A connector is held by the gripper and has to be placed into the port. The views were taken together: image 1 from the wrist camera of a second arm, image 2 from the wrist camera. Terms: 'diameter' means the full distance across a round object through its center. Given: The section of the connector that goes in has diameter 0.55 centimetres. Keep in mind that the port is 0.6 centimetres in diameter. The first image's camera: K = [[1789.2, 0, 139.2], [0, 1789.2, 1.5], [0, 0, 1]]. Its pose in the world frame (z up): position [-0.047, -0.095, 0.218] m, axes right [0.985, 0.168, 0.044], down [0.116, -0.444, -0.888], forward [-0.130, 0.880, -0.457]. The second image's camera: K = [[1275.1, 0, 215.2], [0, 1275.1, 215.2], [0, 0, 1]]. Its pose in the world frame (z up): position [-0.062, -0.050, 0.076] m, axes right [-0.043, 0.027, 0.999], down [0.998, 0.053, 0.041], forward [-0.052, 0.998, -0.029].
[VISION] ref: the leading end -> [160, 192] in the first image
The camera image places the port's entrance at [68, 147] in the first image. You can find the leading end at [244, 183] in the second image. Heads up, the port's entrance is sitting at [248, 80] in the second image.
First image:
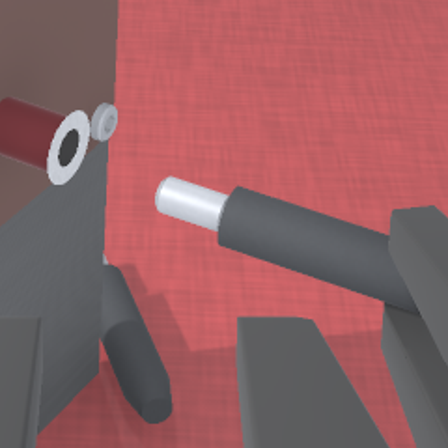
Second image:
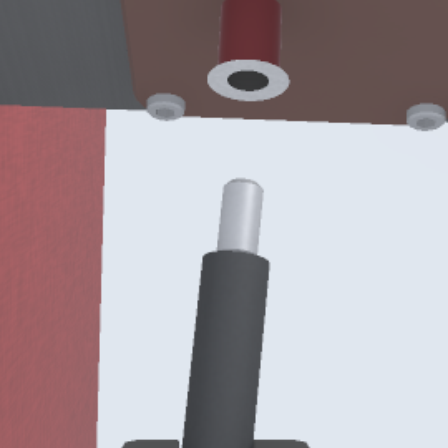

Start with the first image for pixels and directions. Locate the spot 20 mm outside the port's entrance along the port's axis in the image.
[183, 188]
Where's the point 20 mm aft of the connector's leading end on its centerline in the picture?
[287, 235]
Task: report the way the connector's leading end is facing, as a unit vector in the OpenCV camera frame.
[-0.91, -0.27, 0.32]
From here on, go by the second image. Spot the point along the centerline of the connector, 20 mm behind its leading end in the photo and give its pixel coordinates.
[229, 326]
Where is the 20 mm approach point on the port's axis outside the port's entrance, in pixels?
[242, 207]
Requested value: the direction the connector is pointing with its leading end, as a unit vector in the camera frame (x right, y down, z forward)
[0.10, -0.95, 0.30]
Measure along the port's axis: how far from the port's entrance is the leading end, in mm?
17.7 mm
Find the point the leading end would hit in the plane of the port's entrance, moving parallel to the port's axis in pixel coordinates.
[249, 70]
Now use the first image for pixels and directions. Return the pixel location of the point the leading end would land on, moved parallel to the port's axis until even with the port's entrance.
[58, 155]
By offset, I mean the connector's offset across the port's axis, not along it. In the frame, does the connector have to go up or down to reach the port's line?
It has to go up in the frame.
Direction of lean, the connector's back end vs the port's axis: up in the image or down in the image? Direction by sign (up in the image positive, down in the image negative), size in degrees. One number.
1
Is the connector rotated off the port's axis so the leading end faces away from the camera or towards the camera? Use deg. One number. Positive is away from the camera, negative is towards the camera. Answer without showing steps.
-7
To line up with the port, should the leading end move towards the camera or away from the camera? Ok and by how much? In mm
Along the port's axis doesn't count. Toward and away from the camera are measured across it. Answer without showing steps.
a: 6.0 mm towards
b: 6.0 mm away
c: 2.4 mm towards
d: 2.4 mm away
d
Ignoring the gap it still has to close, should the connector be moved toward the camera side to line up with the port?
No
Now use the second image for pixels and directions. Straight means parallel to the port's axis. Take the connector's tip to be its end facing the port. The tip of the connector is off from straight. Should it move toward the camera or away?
away
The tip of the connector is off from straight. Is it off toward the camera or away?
toward
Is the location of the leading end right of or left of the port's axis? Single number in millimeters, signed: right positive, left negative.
0.1
